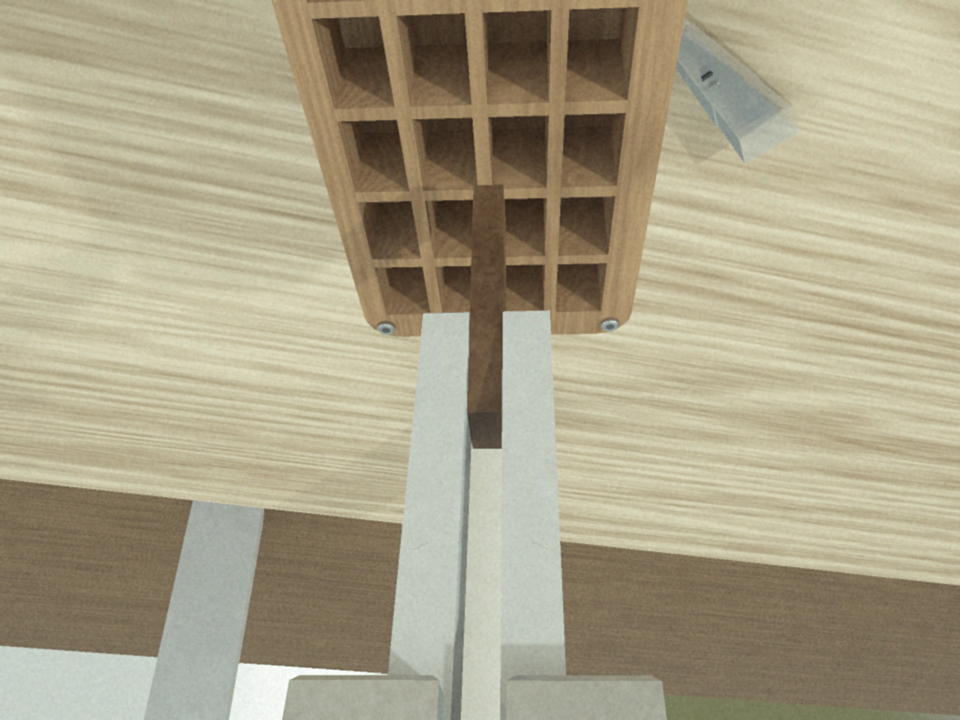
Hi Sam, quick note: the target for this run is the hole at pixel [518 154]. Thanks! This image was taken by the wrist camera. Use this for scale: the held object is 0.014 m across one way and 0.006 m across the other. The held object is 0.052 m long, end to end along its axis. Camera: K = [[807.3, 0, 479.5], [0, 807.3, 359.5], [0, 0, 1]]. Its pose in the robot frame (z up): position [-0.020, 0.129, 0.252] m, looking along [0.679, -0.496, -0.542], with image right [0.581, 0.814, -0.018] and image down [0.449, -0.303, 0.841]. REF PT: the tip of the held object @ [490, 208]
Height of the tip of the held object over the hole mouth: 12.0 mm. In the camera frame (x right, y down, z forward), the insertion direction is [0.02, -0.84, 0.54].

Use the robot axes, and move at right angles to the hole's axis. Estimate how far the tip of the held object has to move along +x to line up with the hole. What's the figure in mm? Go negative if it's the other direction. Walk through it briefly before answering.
Move right ≈ 6.0 mm, along [0.56, 0.83, 0.00]
Move to the far side ≈ -3.8 mm, along [0.83, -0.56, 0.00]
x: 6.0 × 0.56 + -3.8 × 0.83 = 0.2 mm
Answer: 0.2
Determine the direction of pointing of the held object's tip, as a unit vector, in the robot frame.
[0.00, 0.00, -1.00]
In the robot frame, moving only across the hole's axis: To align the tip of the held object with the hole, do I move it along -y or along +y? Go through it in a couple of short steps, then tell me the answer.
Move right ≈ 6.0 mm, along [0.56, 0.83, 0.00]
Move to the far side ≈ -3.8 mm, along [0.83, -0.56, 0.00]
y: 6.0 × 0.83 + -3.8 × -0.56 = 7.1 mm
Answer: +y
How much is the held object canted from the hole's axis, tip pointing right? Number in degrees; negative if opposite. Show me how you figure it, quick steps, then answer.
Tip at [490, 208]
50 mm back along its center line: [487, 421]
If it were straight, that would be at [487, 421]
The difference has a component of 0.0 px right
At about 5.75 px/mm, that's 0.0 / 5.75 = 0.0 mm
Its rear end leans asin(0.0 / 50) = 0° that way
Answer: 0
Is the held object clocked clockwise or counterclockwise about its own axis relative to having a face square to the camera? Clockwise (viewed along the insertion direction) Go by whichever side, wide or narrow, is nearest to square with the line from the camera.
Counterclockwise
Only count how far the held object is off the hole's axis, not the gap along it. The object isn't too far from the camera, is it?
Yes, it is.
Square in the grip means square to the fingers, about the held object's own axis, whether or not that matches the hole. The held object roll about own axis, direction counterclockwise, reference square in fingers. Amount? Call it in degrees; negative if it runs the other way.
0
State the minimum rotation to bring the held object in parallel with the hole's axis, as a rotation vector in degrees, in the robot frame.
[0, 0, 0]
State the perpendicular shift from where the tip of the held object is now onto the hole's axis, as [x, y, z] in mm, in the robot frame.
[0.2, 7.0, 0.0]
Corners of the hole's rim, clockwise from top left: [487, 116], [548, 115], [547, 187], [491, 189]
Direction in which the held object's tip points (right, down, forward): [0.02, -0.84, 0.54]
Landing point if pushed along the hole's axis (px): [490, 167]
